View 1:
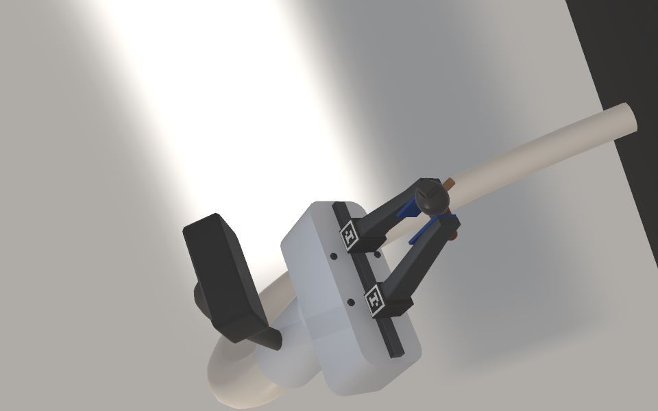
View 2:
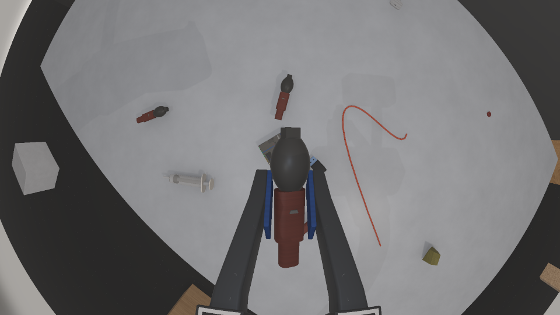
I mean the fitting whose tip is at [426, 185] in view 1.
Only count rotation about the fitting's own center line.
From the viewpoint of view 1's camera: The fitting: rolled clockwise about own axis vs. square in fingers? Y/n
No
